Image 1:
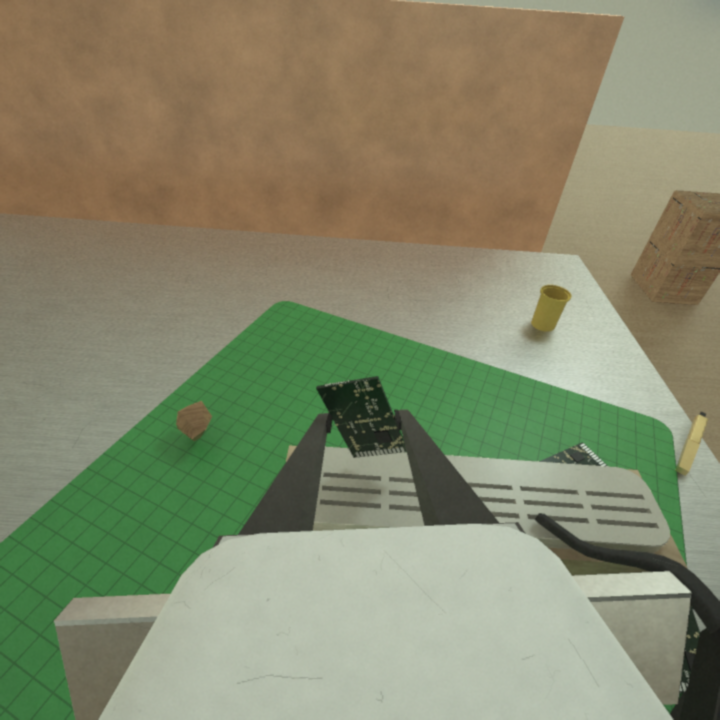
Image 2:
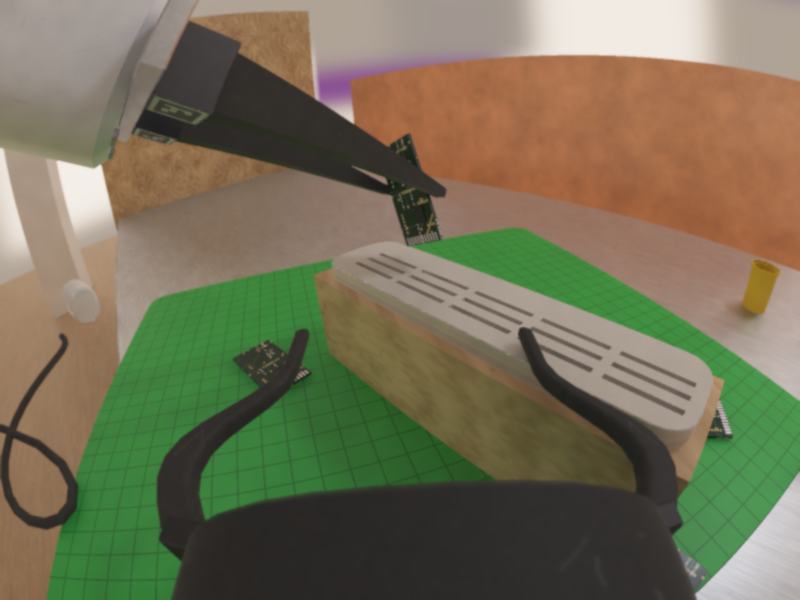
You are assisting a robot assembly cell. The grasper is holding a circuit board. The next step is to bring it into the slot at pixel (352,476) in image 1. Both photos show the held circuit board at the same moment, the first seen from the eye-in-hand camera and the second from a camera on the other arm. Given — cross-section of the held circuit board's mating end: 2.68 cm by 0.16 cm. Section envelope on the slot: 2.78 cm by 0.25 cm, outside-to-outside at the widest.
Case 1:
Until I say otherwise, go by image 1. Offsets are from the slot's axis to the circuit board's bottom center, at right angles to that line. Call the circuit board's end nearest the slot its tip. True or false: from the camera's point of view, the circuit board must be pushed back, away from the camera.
False

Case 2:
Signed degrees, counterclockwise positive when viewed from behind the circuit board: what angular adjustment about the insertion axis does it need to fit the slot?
+3

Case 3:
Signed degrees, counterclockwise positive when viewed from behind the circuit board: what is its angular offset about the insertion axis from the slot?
-3

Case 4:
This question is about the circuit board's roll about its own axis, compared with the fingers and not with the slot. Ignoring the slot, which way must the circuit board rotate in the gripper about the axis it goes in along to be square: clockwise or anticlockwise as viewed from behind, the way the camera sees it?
anticlockwise

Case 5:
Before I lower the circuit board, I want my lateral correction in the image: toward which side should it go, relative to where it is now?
The left.

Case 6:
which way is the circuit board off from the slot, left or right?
right

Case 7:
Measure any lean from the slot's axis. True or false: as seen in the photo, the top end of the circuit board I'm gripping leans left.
True

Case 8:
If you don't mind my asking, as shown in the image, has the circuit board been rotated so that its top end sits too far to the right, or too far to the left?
Its top end sits 21° too far to the left.

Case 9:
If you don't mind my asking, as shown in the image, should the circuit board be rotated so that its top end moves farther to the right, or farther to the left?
Its top end should move 21° farther to the right.
